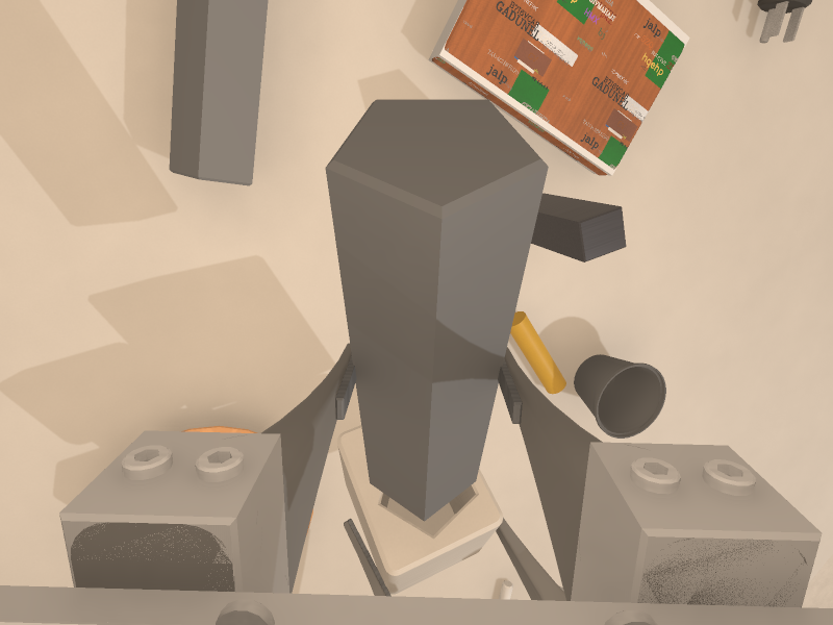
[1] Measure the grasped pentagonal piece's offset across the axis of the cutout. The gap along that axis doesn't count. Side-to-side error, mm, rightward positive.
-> -2.8 mm
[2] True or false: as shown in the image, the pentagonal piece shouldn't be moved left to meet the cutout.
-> True
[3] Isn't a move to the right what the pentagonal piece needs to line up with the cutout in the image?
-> Yes
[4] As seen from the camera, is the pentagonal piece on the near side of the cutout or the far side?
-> near
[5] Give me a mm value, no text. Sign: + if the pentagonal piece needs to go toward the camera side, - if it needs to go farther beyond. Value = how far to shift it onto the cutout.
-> -2.2
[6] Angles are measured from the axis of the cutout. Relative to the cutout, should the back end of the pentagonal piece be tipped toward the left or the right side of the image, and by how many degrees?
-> Toward the right side, 4 degrees
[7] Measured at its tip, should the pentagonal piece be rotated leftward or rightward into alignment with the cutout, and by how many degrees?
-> Leftward, 4°
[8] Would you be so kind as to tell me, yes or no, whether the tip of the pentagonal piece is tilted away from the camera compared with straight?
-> No
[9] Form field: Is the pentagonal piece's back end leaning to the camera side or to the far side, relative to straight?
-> The back end leans 6° to the far side.
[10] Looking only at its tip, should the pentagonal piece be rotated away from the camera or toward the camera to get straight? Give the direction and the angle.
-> Away from the camera, 6°
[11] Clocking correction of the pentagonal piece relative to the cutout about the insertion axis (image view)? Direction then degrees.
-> CCW 5 deg
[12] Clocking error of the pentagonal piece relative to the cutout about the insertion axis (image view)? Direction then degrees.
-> CW 5 deg
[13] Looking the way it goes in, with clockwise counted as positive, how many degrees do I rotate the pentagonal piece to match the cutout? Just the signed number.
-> -5
